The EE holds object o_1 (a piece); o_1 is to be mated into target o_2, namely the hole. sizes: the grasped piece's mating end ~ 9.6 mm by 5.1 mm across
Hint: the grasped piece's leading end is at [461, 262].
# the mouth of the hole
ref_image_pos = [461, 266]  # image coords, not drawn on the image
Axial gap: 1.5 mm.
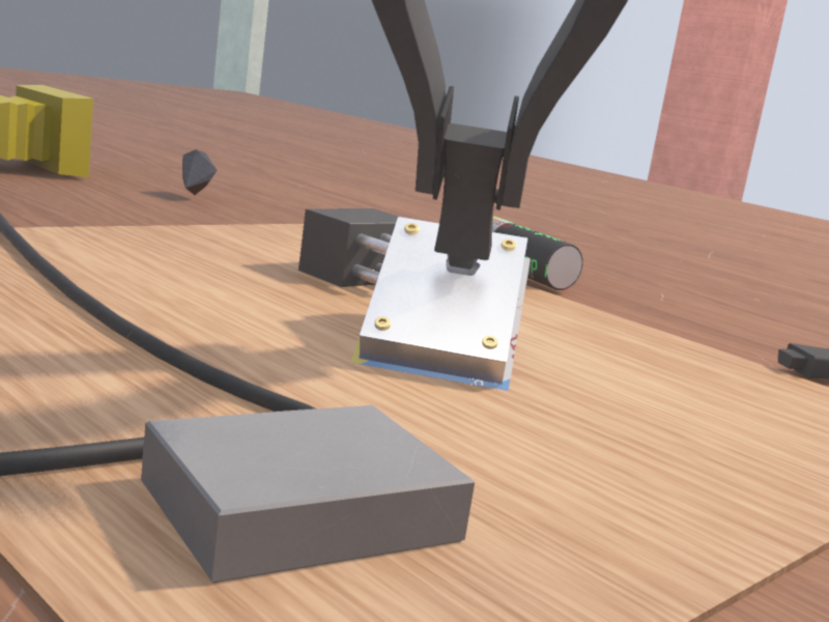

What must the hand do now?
It's lined up and straight, so push it straight in.

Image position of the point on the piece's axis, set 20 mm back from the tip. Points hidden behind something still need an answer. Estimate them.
[467, 212]

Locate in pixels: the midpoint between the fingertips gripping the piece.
[470, 188]

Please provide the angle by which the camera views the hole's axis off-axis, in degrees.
48

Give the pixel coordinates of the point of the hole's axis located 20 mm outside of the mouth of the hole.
[467, 216]

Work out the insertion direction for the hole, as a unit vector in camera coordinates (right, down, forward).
[-0.05, 0.71, 0.70]

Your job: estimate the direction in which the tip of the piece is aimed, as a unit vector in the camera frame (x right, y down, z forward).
[-0.05, 0.71, 0.70]

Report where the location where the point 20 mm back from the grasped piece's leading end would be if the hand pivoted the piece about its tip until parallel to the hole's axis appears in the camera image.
[467, 212]

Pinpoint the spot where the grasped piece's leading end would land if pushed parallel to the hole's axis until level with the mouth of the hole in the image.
[460, 266]

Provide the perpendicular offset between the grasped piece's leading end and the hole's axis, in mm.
0.3
